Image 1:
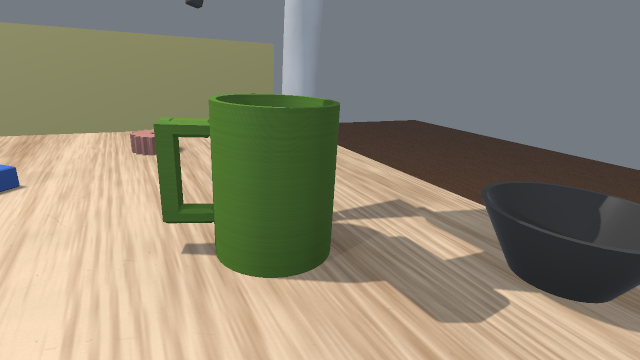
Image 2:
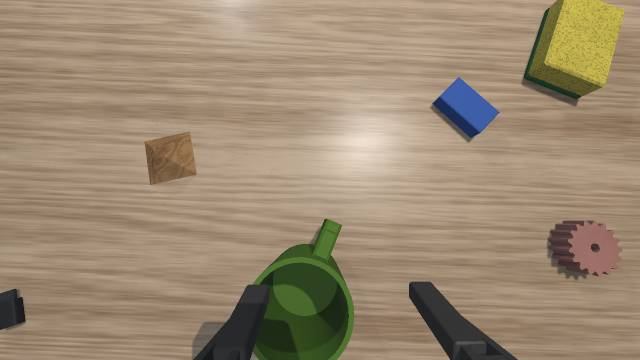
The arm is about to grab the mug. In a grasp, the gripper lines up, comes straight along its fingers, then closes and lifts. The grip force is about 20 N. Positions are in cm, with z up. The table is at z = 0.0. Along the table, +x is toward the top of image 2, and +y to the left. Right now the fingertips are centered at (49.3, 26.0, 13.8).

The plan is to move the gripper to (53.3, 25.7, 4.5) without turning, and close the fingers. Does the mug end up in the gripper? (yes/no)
no
